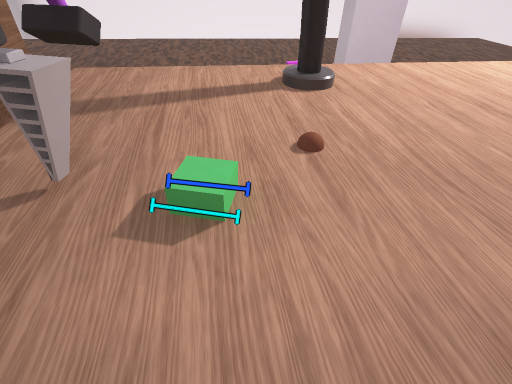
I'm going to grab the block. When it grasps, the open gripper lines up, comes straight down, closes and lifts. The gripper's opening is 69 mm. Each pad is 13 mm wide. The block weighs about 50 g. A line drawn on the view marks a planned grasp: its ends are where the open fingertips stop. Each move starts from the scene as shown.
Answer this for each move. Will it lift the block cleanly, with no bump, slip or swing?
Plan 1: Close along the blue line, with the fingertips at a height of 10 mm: Yes.
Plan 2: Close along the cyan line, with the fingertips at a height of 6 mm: Yes.
